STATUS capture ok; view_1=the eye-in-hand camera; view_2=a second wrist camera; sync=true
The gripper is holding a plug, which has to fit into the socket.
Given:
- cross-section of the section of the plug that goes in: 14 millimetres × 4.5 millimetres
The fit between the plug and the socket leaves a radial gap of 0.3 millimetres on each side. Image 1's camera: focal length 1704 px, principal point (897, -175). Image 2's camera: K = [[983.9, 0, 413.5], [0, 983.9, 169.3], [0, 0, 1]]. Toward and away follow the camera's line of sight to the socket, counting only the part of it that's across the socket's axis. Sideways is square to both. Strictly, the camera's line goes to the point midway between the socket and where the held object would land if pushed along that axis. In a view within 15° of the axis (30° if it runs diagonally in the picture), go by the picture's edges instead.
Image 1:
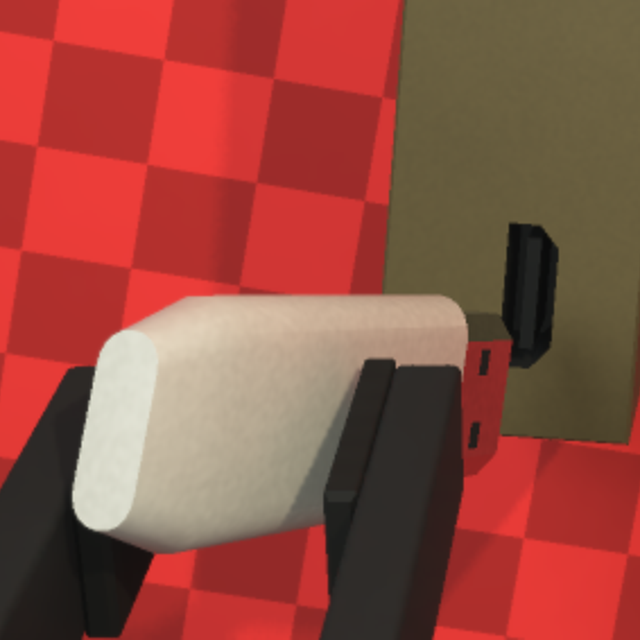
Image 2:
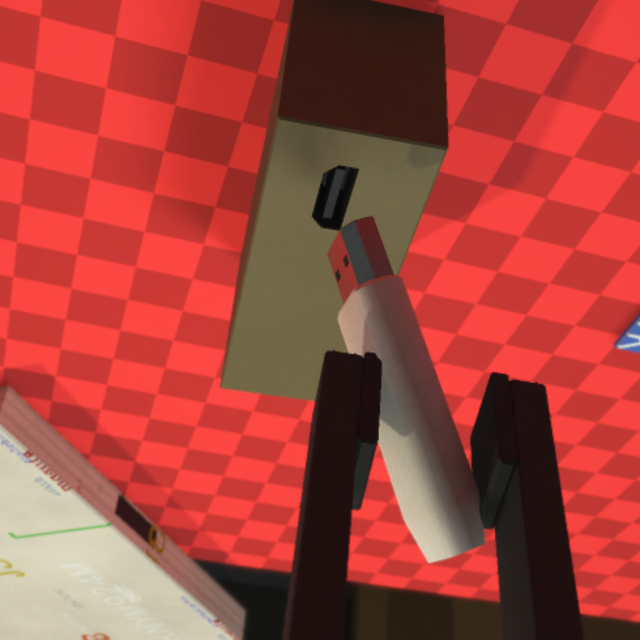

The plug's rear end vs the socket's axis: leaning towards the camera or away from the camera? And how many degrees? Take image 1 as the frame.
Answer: 10° towards
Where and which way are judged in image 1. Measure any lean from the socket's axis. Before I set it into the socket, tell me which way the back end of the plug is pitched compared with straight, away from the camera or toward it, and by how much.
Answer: Toward the camera by 10°
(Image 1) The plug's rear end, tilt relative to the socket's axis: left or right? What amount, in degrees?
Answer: 29° left
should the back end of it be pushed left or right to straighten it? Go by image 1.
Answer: right
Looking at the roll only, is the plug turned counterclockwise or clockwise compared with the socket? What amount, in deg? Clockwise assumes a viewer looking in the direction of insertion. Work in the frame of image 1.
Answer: 3° counterclockwise
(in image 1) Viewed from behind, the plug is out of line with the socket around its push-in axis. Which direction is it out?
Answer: Counterclockwise
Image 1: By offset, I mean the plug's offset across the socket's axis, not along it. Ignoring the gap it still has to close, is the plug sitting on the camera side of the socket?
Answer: No
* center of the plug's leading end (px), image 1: (485, 392)
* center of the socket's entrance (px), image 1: (529, 296)
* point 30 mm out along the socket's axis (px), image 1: (468, 435)
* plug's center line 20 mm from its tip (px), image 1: (345, 406)
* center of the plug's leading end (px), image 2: (347, 237)
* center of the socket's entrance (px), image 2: (333, 198)
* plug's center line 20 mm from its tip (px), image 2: (393, 371)
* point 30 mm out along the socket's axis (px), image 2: (320, 364)
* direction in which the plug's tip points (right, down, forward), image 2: [-0.33, -0.88, 0.33]
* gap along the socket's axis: 11.5 mm
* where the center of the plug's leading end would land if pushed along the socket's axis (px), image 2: (351, 178)
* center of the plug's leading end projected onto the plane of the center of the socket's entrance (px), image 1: (506, 342)
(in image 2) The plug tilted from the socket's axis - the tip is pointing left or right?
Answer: left
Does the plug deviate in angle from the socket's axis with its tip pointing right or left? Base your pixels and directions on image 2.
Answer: left
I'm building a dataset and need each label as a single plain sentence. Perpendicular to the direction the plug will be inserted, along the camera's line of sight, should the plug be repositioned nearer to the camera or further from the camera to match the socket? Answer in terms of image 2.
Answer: It should be repositioned further from the camera.
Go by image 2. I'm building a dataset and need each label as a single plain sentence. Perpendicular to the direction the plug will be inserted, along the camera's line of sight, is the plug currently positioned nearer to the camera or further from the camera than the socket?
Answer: It is positioned nearer to the camera.
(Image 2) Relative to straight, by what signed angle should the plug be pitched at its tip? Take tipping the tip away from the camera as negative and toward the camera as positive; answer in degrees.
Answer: -22°
